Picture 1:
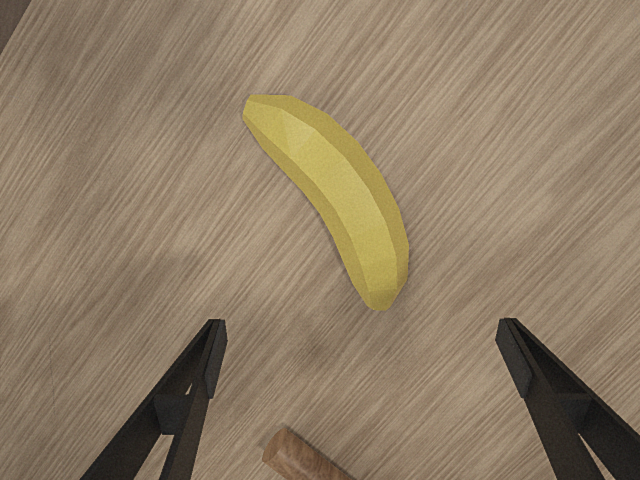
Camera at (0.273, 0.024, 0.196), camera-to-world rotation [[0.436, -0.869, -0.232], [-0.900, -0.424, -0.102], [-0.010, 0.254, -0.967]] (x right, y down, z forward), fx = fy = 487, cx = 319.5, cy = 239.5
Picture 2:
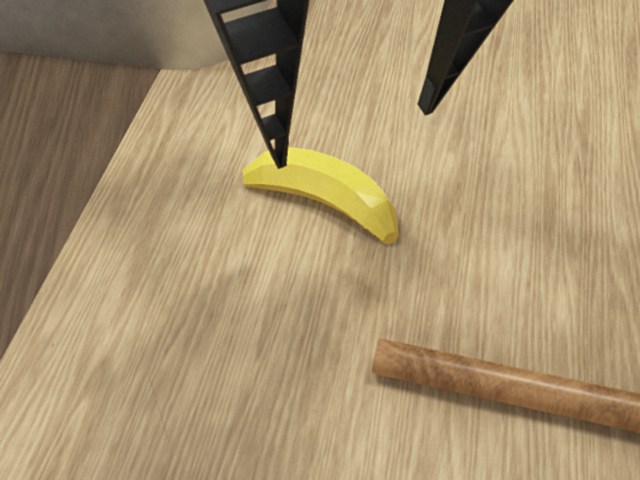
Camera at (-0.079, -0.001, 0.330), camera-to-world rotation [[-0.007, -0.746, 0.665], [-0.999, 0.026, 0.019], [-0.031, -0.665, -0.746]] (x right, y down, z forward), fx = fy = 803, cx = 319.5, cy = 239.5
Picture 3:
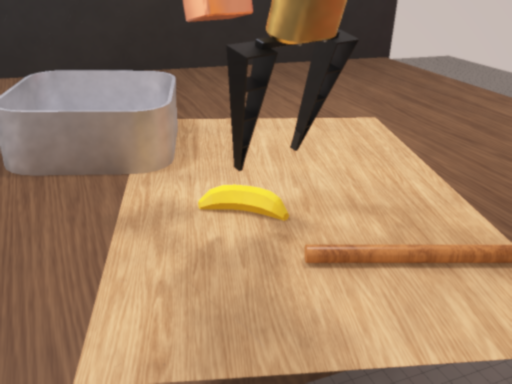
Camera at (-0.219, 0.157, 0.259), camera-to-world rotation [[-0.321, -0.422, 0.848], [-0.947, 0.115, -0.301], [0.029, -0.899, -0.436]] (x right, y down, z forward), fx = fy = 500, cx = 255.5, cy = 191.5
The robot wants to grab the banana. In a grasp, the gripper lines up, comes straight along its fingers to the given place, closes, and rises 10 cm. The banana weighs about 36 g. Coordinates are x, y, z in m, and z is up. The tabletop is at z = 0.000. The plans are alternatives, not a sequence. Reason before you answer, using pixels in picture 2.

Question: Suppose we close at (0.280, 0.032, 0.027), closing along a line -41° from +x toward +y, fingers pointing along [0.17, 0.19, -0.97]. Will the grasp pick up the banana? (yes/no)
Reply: Open fingertips: (228, 162) and (319, 94)
Their height above the table: 0.027 m
Way in: clear.
Between the pads: nothing. They close 0.010 m short of it.
Answer: no

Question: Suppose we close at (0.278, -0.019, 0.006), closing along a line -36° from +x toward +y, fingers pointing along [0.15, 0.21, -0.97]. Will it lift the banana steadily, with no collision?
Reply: Open fingertips: (325, 192) and (396, 119)
Their height above the table: 0.006 m
Way in: a finger hits the banana at (335, 178).
Answer: No

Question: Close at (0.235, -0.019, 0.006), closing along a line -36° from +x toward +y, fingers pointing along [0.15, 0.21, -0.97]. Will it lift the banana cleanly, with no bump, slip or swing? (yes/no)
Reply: Open fingertips: (327, 247) and (402, 165)
Their height above the table: 0.006 m
Way in: clear.
The fingers overlap it by 0.016 m from their tips.
Width at the pads: 0.026 m
Once gripped, the pads press on it about 5° from head-on.
Weight: about 36 g
Center of mass: (325, 184)
The pads can hold that.
Answer: yes

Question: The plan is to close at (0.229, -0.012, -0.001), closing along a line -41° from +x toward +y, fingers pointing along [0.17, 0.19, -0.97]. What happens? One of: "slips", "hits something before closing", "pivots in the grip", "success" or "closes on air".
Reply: Open fingertips: (308, 263) and (395, 185)
Their height above the table: -0.001 m
Way in: a finger hits the table at (402, 186).
Answer: hits something before closing
